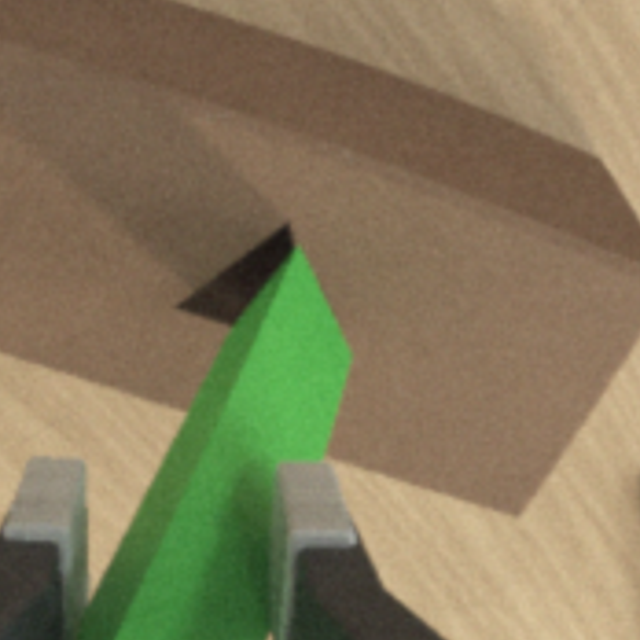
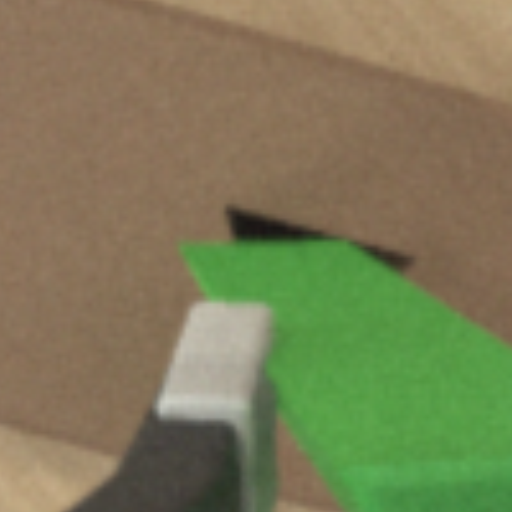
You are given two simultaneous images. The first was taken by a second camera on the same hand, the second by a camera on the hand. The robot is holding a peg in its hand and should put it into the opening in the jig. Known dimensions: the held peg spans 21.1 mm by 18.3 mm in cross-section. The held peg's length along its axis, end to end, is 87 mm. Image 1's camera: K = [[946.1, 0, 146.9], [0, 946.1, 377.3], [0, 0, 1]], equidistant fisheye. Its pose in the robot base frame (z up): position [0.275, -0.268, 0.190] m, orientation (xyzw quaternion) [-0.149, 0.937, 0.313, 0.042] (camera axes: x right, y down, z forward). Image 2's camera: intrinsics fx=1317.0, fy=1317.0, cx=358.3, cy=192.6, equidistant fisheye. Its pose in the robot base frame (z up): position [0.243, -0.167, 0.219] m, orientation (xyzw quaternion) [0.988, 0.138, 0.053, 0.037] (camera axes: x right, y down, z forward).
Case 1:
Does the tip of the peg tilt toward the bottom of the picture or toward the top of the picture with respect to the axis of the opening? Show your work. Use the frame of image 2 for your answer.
Tip at (260, 290)
50 mm back along its center line: (359, 398)
If it were straight, that would be at (271, 382)
The difference has a component of 18.4 px toward the bottom of the picture
At about 11.18 px/mm, that's 18.4 / 11.18 = 1.6 mm
Its back end leans asin(1.6 / 50) = 2° that way, so its tip points toward the top of the picture
Final answer: up
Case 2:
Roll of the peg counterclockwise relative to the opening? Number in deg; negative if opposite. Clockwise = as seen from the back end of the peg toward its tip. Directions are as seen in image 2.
15
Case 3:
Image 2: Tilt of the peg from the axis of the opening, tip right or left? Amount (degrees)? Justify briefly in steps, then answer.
Tip at (260, 290)
50 mm back along its center line: (359, 398)
If it were straight, that would be at (271, 382)
The difference has a component of 87.8 px right
At about 11.53 px/mm, that's 87.8 / 11.53 = 7.6 mm
Its back end leans asin(7.6 / 50) = 9° that way, so its tip points left
Final answer: left, 9 deg
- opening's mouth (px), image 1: (259, 296)
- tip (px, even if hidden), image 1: (293, 309)
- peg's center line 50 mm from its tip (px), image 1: (211, 505)
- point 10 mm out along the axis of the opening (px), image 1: (254, 328)
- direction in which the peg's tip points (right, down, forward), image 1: [0.32, -0.53, 0.79]
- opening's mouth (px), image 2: (306, 287)
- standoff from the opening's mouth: 2.9 mm
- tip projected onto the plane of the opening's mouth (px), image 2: (259, 286)
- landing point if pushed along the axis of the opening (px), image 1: (294, 300)
